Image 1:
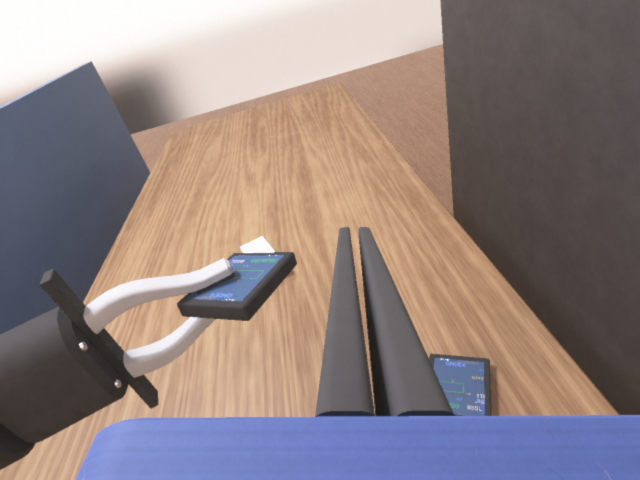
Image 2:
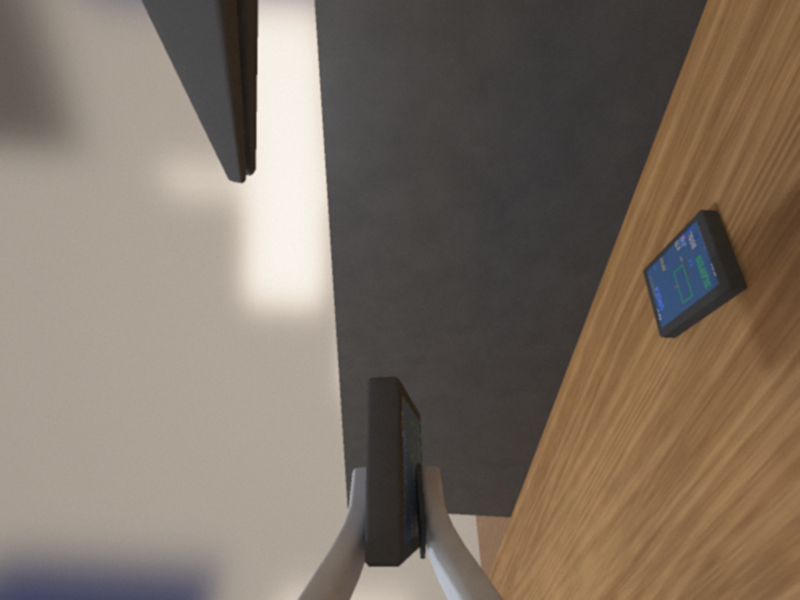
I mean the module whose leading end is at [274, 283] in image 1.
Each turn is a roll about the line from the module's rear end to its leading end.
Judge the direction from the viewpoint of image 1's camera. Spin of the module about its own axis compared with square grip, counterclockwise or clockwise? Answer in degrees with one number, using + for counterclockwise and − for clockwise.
-10

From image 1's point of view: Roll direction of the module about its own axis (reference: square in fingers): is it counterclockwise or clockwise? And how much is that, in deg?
clockwise, 10 degrees

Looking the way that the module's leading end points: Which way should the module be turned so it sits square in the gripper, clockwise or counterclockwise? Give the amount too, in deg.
clockwise, 10 degrees
